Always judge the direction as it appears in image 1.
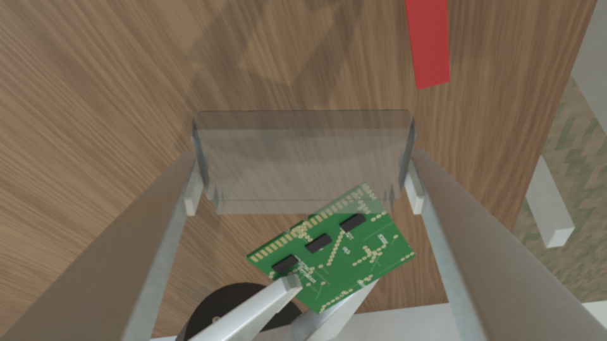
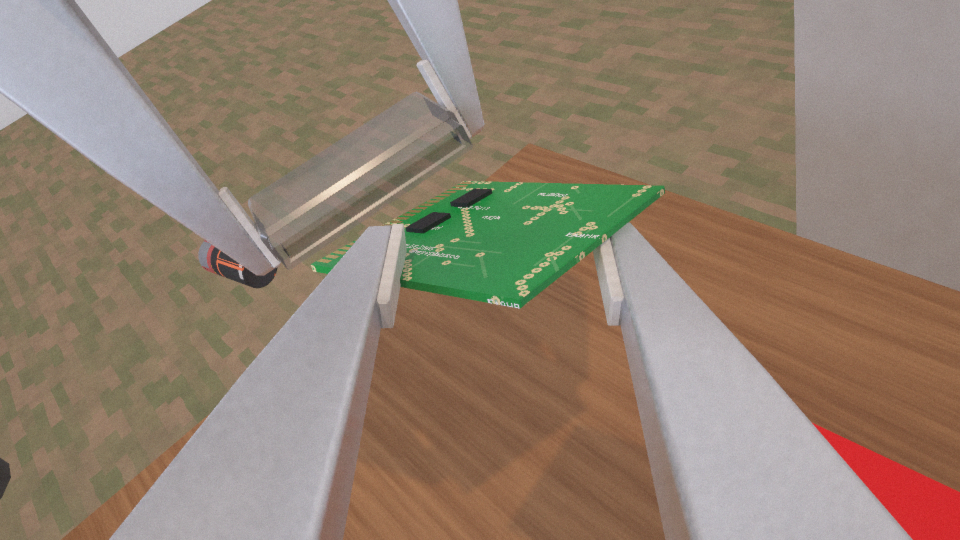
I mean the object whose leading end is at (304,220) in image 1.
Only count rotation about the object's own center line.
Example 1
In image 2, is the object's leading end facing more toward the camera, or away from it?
Away

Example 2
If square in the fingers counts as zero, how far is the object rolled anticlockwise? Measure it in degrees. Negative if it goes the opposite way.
-17
